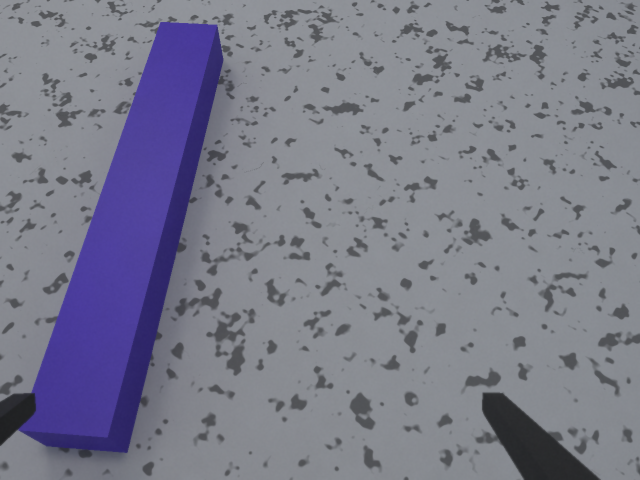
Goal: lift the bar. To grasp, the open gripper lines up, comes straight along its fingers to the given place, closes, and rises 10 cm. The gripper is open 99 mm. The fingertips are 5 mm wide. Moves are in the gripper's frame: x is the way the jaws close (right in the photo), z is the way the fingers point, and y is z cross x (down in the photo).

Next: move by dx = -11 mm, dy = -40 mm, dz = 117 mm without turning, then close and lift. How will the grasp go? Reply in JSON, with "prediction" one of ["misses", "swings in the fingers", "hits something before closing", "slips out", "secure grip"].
{"prediction": "hits something before closing"}

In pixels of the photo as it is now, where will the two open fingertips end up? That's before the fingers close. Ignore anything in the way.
(141, 193) and (380, 193)
